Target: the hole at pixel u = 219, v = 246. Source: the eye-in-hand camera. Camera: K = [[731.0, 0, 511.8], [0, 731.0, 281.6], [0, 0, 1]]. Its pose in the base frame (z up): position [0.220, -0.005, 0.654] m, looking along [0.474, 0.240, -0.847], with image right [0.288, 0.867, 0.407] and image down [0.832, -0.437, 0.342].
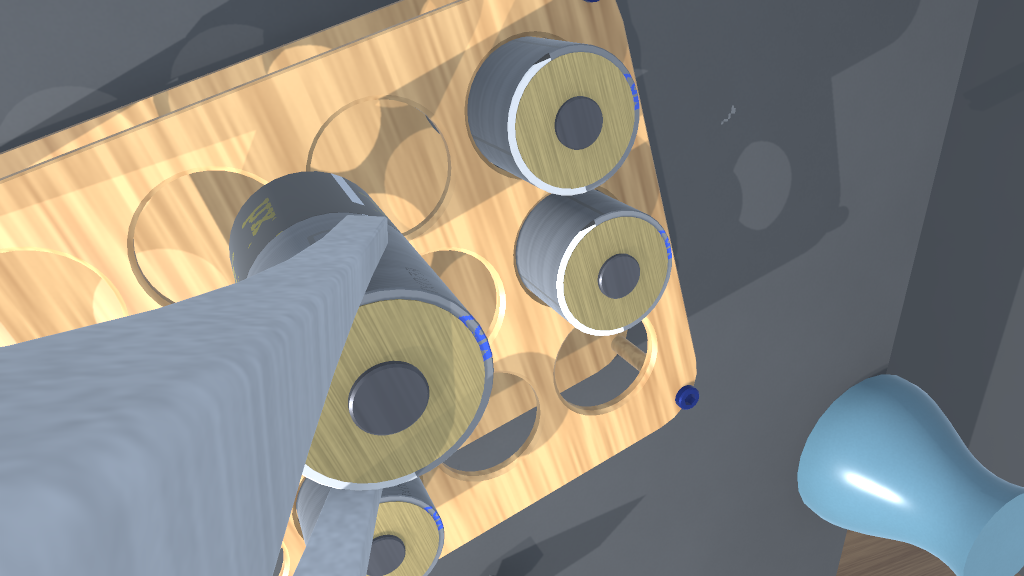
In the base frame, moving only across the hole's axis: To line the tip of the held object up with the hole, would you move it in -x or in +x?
-x
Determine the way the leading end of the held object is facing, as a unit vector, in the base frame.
[-0.03, 0.02, -1.00]
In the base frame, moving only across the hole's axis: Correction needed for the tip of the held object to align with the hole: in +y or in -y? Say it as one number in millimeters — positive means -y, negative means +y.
13.8
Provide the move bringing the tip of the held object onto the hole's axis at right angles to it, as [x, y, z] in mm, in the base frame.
[-3.4, -13.8, 0.0]
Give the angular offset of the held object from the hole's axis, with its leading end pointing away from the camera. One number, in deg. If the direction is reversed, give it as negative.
-2
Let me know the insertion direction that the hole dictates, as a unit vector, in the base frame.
[0.00, 0.00, -1.00]
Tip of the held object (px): [310, 245]
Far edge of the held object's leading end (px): [334, 310]
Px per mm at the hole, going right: 6.1
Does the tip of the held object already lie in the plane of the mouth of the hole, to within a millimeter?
No
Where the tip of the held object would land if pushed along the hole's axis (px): [302, 230]
